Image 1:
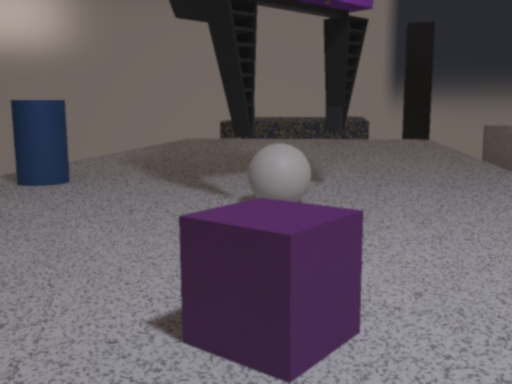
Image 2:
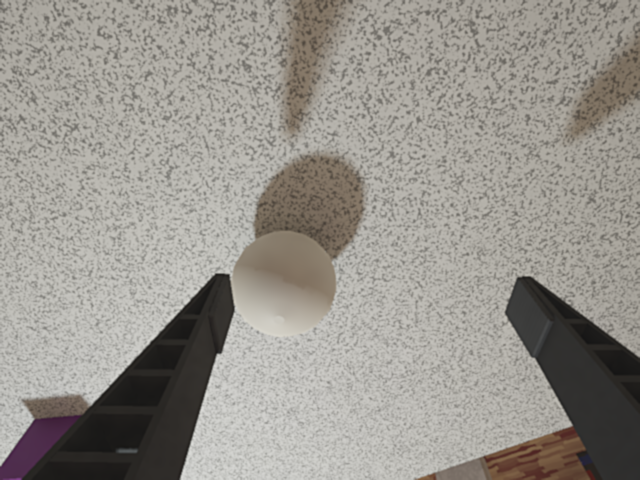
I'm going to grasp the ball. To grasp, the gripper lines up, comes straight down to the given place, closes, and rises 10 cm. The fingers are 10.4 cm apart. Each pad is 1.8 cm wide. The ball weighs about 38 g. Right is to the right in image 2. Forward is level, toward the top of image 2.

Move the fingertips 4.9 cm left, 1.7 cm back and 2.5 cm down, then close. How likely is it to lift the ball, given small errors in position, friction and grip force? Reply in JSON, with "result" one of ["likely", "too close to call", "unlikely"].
{"result": "likely"}

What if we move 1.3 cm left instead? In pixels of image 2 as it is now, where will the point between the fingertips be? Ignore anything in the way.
(336, 293)

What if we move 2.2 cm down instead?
(365, 259)

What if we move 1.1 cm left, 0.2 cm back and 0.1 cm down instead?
(341, 295)

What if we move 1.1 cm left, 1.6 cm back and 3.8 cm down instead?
(336, 268)

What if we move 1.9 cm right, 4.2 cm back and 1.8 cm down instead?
(401, 338)

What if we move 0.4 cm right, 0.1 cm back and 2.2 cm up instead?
(389, 339)

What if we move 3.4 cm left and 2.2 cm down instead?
(285, 259)

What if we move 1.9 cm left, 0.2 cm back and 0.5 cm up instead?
(321, 306)
